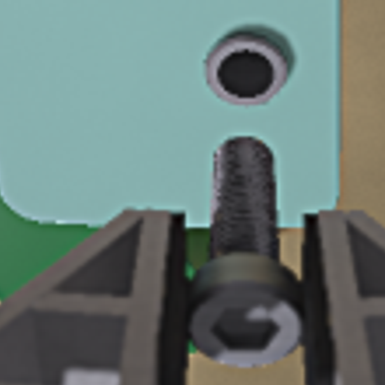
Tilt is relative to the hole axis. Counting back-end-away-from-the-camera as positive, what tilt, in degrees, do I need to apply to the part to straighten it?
2 degrees
